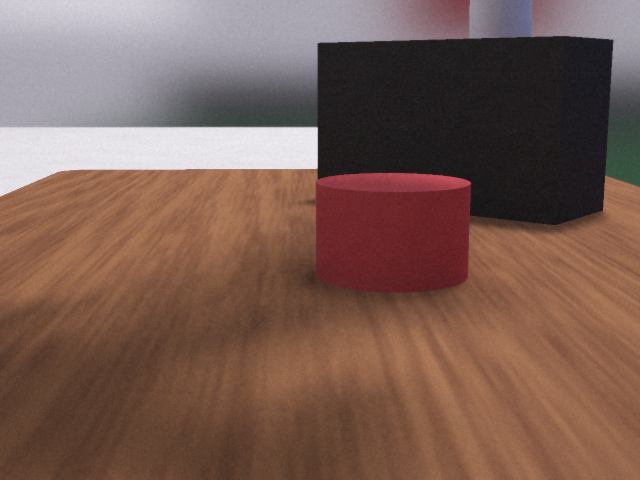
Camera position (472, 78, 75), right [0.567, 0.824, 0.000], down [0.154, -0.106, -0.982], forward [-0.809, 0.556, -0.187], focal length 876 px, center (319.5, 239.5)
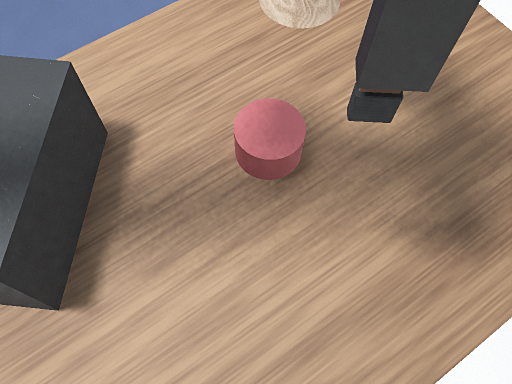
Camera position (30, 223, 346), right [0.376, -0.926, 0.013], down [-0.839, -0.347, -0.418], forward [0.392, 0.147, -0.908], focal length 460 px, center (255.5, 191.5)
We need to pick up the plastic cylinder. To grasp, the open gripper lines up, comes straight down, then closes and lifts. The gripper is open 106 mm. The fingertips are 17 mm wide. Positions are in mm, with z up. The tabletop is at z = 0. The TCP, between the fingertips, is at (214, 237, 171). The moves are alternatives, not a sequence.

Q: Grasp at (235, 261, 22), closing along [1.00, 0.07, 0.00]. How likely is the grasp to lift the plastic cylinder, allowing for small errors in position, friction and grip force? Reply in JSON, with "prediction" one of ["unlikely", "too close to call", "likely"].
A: {"prediction": "too close to call"}

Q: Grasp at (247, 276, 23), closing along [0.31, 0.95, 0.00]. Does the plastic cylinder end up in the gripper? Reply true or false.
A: false

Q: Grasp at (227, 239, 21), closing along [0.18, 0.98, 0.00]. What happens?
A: A finger hits the plastic cylinder on the way in.

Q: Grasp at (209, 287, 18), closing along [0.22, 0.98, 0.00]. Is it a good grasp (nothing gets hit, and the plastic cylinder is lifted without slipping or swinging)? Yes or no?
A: Yes

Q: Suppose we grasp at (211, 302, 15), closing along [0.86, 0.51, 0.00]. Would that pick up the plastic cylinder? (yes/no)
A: yes
